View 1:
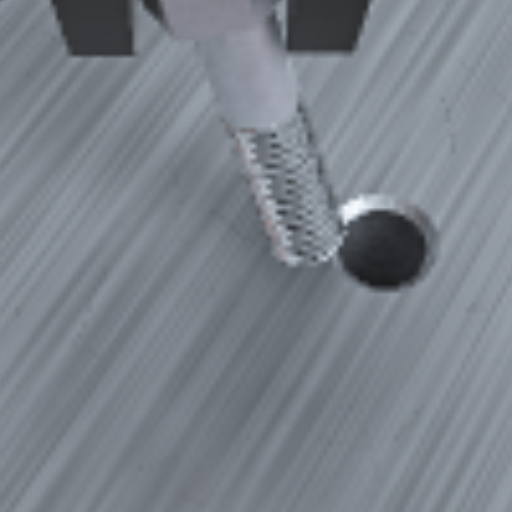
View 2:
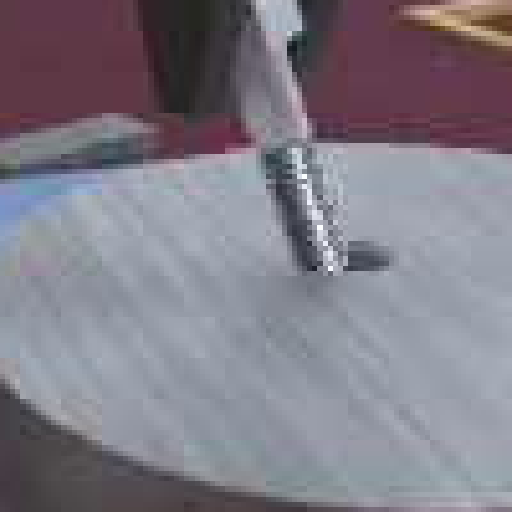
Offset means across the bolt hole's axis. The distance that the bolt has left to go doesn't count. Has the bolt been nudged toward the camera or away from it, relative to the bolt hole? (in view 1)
Toward it
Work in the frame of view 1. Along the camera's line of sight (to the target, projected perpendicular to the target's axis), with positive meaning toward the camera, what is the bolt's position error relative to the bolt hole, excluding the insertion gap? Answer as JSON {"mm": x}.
{"mm": 1}
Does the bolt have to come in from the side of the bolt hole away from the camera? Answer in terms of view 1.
No
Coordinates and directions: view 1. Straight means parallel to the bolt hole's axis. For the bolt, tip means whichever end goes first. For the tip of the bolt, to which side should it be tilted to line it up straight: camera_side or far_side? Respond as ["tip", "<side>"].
["tip", "far_side"]
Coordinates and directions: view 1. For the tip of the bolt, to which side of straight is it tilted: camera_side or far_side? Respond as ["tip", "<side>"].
["tip", "camera_side"]
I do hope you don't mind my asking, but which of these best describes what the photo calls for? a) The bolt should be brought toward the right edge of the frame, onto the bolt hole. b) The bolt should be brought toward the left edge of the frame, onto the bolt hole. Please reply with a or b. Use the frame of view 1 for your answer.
a
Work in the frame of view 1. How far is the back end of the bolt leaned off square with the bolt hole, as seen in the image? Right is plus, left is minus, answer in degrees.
-17°
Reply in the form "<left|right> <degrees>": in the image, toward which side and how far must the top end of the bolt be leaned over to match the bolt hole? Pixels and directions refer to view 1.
right 17
